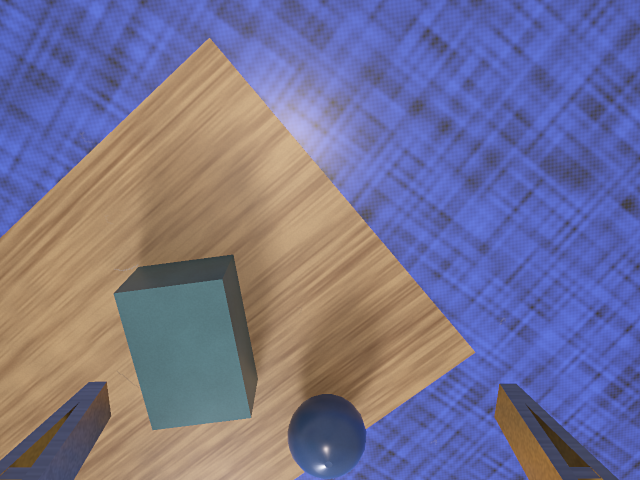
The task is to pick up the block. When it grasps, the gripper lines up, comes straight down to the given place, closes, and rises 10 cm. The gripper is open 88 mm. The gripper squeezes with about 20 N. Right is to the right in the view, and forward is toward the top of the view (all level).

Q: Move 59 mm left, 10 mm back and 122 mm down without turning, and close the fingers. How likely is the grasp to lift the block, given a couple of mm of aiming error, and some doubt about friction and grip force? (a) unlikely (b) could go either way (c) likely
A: a

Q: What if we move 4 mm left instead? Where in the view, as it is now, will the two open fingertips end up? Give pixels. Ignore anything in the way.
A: (93, 399) and (481, 400)

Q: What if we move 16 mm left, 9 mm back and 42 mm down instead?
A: (115, 342) and (395, 344)

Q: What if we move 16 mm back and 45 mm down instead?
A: (170, 354) and (440, 356)

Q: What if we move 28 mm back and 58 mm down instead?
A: (183, 365) and (428, 366)

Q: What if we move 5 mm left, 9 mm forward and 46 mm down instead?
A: (148, 281) and (430, 284)
